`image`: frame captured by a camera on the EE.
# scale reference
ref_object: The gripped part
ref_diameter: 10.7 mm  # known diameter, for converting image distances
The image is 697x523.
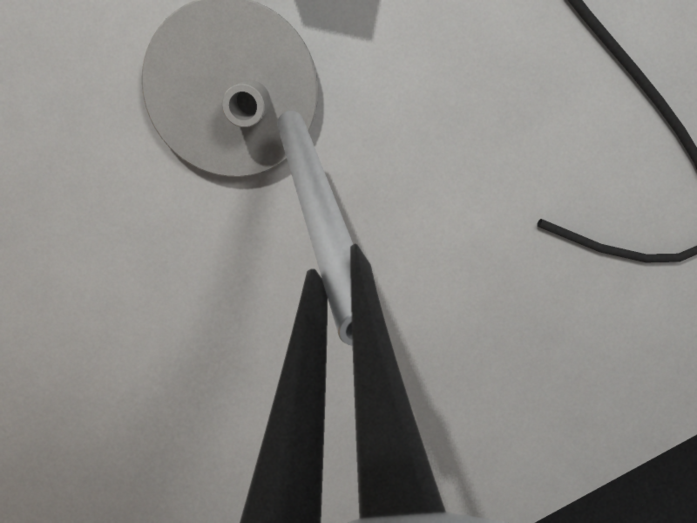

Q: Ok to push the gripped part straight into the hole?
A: No. Tilt the gripped part's back end 11 deg left and 14 deg toward the top of the picture, pivoting on its tip. Shift the gripped part 18 mm left and 7 mm toward the top of the picture. Then slide it straight in.

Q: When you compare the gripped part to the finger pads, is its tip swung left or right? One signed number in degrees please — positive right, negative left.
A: -4
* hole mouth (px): (243, 106)
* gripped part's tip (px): (290, 123)
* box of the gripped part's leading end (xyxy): [277, 110, 304, 136]
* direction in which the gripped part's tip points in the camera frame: [-0.22, -0.56, 0.80]
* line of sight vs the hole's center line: 11 deg
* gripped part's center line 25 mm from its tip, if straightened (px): (285, 133)
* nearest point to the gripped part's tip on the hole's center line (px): (242, 106)
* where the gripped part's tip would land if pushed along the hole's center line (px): (291, 123)
